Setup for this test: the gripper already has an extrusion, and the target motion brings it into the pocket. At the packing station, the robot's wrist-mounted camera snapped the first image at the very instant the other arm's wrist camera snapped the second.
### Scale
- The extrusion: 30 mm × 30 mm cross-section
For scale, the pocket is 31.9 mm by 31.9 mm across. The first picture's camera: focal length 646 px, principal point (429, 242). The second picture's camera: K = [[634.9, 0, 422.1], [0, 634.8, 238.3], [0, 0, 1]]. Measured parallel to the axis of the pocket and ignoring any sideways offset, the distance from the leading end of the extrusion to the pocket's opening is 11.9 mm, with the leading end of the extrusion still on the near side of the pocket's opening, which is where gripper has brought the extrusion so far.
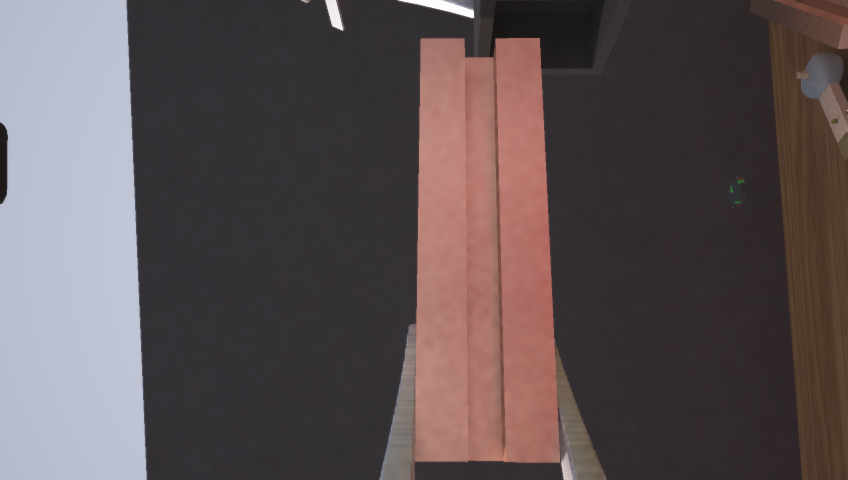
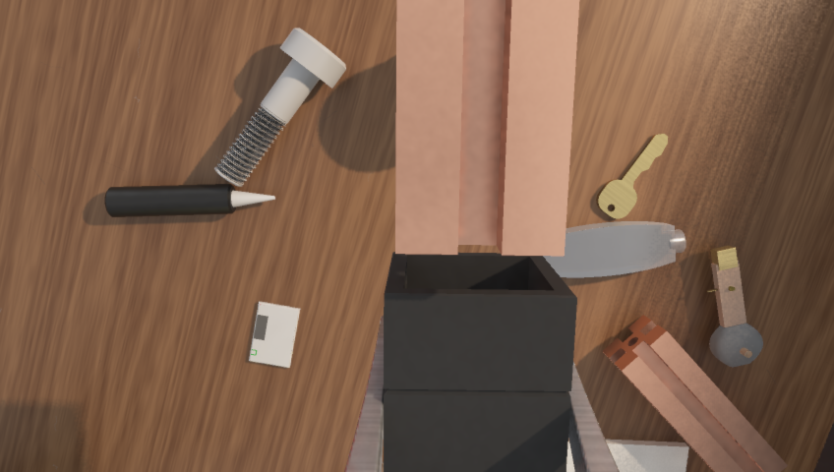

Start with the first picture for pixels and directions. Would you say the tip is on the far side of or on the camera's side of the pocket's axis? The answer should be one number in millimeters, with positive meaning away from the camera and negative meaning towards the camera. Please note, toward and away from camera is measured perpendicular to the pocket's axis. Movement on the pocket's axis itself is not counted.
-4
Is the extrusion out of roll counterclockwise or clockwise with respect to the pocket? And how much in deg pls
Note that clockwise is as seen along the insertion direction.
0°
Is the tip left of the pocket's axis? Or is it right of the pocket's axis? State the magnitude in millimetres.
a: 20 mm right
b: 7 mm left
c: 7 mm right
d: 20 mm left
d
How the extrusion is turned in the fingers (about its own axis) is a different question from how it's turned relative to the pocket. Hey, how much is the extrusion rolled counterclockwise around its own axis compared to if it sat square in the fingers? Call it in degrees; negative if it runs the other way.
+1
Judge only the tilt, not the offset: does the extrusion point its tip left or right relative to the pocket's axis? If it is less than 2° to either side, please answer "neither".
neither
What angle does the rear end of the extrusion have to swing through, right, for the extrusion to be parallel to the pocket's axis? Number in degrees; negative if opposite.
0
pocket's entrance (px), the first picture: (548, 37)
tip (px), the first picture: (477, 71)
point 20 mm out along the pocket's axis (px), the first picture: (551, 100)
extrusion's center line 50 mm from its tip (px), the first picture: (479, 245)
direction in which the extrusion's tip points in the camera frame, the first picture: [0.01, -0.96, 0.29]
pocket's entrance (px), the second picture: (473, 270)
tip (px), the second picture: (473, 238)
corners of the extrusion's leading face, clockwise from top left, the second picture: (400, 223), (534, 225), (564, 256), (395, 253)
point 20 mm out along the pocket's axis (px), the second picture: (475, 186)
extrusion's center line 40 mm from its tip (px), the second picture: (479, 29)
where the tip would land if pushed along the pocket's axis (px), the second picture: (471, 295)
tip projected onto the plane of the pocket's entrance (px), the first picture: (476, 33)
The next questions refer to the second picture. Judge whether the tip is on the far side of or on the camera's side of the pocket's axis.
camera's side
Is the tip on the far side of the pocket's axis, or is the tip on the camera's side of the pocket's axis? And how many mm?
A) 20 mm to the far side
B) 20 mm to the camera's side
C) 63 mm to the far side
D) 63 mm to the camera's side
B
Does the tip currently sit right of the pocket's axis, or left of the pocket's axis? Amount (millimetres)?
0 mm
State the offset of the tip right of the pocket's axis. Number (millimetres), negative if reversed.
0
